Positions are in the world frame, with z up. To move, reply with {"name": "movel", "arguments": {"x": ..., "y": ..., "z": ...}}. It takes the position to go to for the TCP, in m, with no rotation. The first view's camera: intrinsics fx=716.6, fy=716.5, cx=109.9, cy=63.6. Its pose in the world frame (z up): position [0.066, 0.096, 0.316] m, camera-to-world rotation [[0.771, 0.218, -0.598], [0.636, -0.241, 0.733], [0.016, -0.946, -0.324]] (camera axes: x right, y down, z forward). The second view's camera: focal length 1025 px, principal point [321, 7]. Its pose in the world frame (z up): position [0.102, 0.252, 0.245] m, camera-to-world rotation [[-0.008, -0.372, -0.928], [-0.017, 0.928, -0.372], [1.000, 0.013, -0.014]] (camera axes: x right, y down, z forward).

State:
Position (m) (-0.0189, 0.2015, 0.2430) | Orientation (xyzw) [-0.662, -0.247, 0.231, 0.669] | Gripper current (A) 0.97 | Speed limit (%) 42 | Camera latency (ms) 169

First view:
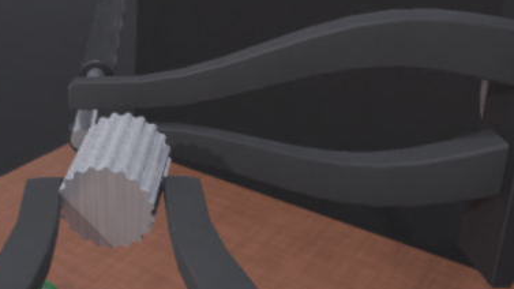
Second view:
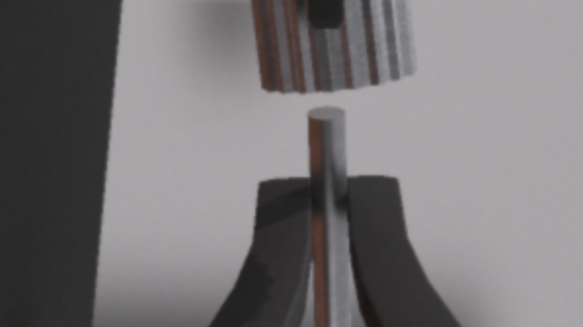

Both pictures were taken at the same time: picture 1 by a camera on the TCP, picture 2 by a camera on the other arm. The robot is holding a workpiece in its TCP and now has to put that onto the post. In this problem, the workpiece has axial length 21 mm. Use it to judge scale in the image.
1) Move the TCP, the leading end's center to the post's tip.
{"name": "movel", "arguments": {"x": -0.0330, "y": 0.2021, "z": 0.2413}}
